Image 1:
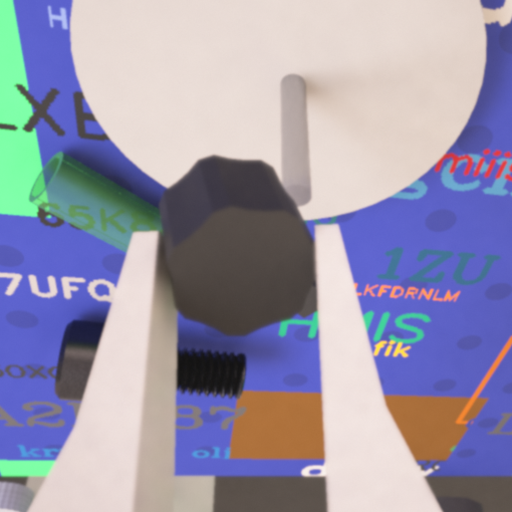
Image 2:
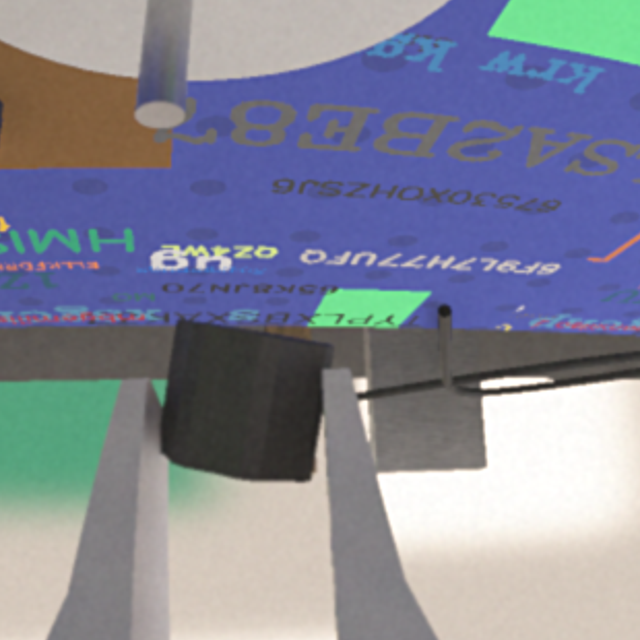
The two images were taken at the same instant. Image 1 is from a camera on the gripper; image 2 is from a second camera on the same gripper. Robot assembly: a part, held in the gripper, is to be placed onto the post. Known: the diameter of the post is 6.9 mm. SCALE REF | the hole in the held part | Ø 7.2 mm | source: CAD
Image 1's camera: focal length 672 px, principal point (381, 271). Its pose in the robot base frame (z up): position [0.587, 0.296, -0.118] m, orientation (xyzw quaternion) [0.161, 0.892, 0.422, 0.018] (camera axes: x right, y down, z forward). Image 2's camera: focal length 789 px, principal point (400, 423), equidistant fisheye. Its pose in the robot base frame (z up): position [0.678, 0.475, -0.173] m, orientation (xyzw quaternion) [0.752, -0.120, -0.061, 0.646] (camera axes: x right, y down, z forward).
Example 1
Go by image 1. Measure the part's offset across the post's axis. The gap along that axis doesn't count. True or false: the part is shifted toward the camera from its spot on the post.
True
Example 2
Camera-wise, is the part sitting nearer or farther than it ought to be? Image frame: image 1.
nearer
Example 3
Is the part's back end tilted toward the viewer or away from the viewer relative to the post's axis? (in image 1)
Toward
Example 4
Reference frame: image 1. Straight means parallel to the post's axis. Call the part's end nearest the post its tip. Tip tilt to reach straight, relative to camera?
17° toward the camera.
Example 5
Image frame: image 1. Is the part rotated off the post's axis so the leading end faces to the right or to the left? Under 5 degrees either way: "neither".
Left
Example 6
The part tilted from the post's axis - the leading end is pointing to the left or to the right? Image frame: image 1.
Left
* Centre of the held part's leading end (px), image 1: (228, 215)
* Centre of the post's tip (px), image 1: (296, 195)
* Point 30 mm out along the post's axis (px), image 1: (300, 298)
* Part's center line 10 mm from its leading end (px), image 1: (237, 242)
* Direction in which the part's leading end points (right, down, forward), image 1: [-0.32, -0.52, 0.79]
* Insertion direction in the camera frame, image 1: [-0.10, -0.76, 0.64]
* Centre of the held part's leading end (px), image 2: (257, 331)
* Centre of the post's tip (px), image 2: (159, 115)
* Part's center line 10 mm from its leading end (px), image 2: (246, 398)
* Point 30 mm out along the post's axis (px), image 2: (150, 324)
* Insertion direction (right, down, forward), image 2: [-0.06, -0.99, 0.16]
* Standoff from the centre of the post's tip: 26 mm
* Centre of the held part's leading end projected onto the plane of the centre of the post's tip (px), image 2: (256, 175)
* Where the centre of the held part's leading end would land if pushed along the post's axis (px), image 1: (233, 126)
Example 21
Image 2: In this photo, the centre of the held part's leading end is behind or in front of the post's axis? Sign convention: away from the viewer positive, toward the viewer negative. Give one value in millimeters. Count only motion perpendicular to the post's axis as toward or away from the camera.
18
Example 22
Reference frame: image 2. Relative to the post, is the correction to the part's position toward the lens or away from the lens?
Toward the lens
